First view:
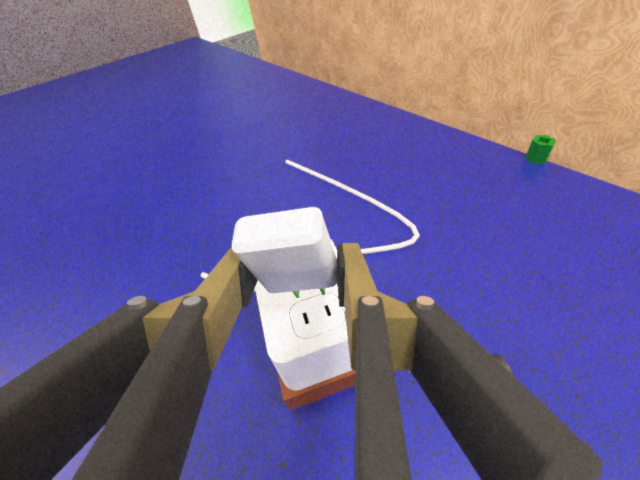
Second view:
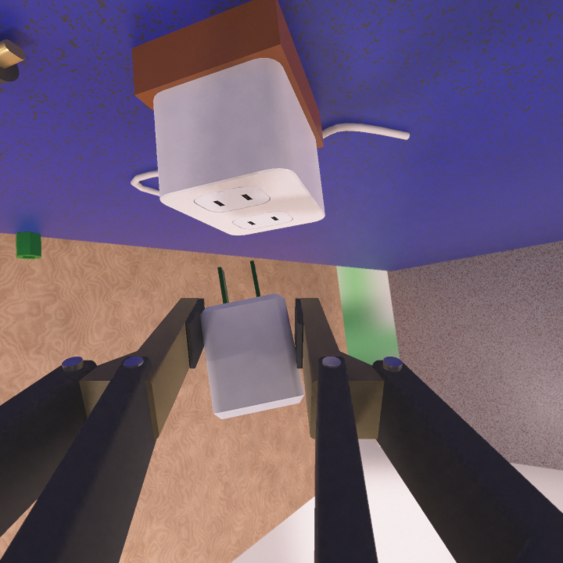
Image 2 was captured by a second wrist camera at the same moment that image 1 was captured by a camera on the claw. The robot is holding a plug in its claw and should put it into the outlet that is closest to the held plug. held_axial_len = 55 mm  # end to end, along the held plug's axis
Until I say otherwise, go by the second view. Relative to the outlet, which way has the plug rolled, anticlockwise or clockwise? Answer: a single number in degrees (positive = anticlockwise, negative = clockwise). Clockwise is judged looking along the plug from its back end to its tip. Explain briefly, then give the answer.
Across its tip, its midline runs from (218, 269) to (254, 262)
Matched to the outlet, that would run from (220, 270) to (252, 260)
So it's rolled about 18° clockwise
So: -18

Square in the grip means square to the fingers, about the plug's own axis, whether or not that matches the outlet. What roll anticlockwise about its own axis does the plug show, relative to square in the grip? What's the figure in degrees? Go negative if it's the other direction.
1

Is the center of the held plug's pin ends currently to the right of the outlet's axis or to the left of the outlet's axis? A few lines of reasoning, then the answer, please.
Tip at (236, 265), outlet at (232, 200)
Gap along the axis ≈ 27.8 mm
Pushed straight in, it lands at (230, 198)
Its miss has a component of 2.4 px to the left
Scale that way ≈ 2.47 px/mm
Offset = 2.4 / 2.47 = 1.0 mm
So: left

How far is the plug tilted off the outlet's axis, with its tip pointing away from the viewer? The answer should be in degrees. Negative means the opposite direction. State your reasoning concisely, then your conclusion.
If it were straight, the plug would be seen about 80° from end-on
It's seen about 71° from end-on
Its back end leans 80 - 71 = 9° toward the viewer, so its tip points away from the viewer
So: 9

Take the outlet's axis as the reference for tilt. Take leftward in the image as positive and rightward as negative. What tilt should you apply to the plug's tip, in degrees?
-4°

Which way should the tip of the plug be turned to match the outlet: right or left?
Right

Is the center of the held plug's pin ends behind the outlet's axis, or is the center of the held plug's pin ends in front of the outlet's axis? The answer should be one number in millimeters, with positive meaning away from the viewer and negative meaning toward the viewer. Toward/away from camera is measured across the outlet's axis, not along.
-2.9

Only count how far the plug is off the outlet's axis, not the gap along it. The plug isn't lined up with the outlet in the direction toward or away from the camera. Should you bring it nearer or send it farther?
Farther
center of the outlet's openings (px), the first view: (316, 314)
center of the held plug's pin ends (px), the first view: (311, 290)
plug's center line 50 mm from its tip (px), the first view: (278, 233)
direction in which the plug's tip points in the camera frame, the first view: [0.19, 0.57, 0.80]
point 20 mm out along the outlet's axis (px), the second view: (237, 247)
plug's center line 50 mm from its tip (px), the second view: (259, 396)
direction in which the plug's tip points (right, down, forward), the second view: [-0.19, -0.94, 0.27]
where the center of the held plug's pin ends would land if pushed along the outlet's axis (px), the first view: (318, 319)
